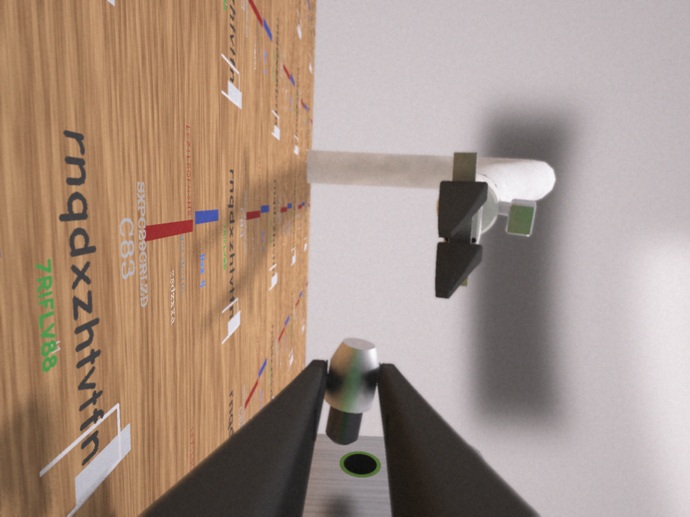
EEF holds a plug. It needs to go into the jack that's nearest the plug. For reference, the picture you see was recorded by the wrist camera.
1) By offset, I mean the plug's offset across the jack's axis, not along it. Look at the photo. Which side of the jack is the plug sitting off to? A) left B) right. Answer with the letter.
A

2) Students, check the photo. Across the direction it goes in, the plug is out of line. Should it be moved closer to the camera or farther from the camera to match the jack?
Farther

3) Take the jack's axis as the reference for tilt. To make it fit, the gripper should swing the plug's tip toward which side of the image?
Right
